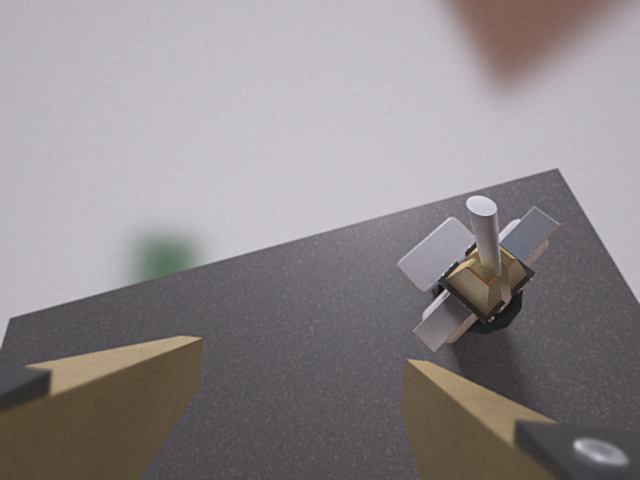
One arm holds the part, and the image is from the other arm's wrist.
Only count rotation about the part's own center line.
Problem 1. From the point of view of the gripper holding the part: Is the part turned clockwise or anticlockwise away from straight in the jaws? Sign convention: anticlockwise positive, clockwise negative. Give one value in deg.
-14

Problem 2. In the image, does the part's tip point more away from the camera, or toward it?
Toward
